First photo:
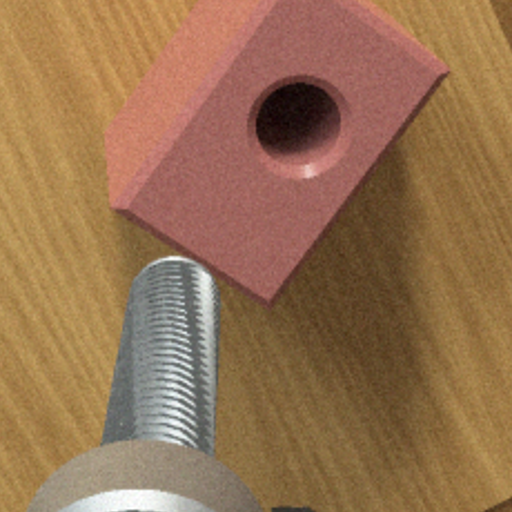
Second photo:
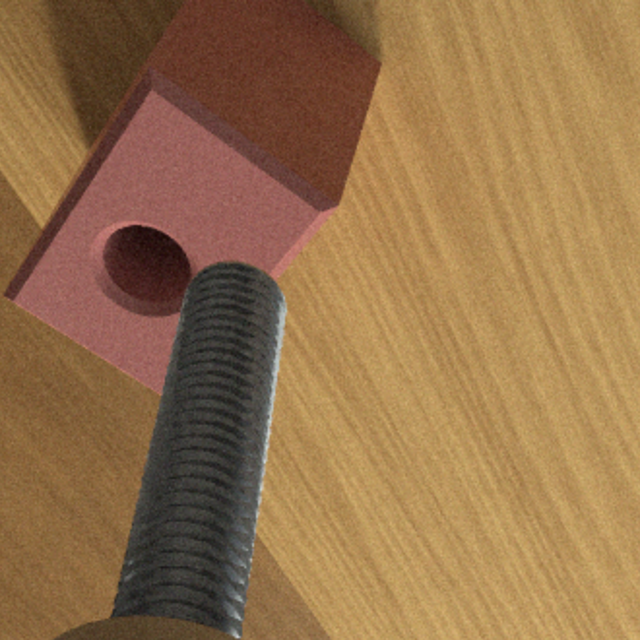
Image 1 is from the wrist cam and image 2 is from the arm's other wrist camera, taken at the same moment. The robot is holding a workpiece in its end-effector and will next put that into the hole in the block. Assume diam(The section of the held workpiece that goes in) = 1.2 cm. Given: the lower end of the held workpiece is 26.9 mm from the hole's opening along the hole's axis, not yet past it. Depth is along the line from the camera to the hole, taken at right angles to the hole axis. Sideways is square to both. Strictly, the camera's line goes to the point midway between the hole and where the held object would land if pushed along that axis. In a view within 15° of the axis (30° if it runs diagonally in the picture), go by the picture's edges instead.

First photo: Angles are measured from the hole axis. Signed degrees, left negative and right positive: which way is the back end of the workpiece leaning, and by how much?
-6°

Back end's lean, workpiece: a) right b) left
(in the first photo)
b

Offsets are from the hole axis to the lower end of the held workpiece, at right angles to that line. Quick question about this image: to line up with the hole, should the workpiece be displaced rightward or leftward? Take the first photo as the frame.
It should be displaced rightward.

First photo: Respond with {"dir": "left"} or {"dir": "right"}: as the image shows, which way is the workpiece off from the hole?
{"dir": "left"}

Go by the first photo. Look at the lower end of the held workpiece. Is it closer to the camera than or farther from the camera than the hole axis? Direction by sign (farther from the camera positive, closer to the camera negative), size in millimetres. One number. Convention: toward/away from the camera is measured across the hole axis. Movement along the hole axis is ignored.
7.8

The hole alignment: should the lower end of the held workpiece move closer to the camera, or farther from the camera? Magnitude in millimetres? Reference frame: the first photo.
Closer, 7.8 mm

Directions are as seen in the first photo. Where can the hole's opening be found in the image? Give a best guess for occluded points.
(299, 127)

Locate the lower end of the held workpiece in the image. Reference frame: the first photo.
(175, 297)

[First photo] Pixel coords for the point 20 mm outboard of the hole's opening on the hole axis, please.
(322, 165)

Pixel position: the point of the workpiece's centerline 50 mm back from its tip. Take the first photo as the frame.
(152, 493)

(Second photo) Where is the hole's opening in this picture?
(144, 270)

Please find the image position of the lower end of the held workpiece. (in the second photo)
(236, 302)

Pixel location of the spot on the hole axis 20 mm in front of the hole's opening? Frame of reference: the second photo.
(104, 355)

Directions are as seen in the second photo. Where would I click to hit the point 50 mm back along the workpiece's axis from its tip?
(179, 614)

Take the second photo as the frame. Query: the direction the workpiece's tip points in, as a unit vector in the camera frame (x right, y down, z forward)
[0.00, -0.71, 0.70]

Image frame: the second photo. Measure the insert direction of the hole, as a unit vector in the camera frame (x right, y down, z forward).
[0.11, -0.72, 0.69]

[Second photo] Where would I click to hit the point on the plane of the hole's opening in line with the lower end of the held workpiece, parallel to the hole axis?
(279, 185)

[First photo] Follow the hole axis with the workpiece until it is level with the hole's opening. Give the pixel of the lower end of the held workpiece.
(163, 230)

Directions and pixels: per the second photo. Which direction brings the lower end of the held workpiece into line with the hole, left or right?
Left

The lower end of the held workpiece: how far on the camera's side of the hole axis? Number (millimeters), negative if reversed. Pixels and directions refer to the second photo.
22.0

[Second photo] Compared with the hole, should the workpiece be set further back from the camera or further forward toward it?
Further back
